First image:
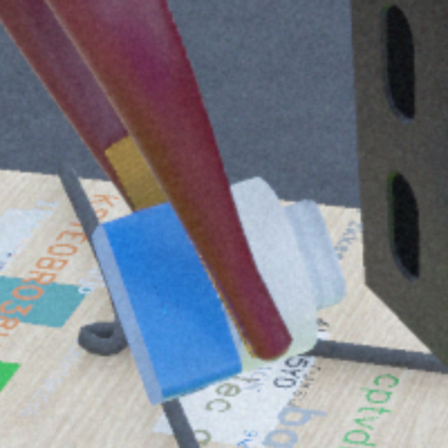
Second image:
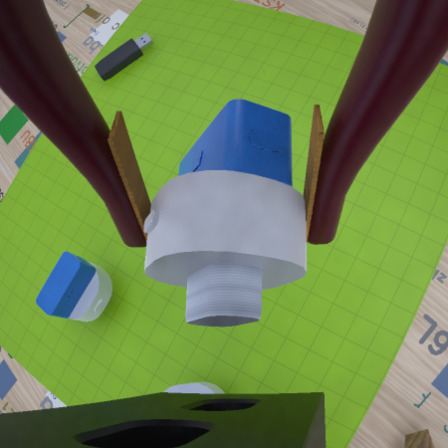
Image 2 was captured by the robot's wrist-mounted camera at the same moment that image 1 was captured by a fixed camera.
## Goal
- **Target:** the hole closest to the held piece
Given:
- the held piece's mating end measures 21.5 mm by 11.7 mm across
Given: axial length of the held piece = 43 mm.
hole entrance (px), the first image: (403, 226)
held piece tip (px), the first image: (326, 250)
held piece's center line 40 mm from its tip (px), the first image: (139, 311)
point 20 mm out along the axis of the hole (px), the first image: (314, 254)
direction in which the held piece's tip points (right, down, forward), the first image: [0.92, -0.33, 0.21]
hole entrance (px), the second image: (223, 403)
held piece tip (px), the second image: (221, 321)
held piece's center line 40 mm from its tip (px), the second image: (229, 153)
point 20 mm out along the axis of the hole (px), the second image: (221, 309)
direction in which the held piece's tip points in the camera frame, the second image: [-0.01, 0.95, -0.31]
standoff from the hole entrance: 17.4 mm
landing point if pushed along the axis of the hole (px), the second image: (223, 403)
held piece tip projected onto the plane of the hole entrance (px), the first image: (403, 226)
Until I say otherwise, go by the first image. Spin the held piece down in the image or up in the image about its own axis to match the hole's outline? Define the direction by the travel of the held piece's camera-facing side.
down
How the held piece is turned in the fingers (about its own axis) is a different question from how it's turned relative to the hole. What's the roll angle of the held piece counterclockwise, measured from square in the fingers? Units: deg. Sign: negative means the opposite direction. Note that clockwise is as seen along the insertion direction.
29
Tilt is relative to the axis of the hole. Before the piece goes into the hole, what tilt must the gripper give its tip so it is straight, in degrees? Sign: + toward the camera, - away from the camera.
-3°
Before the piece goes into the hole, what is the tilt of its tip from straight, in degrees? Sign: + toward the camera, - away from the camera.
+3°
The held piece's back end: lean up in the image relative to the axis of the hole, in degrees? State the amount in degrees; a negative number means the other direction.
-1
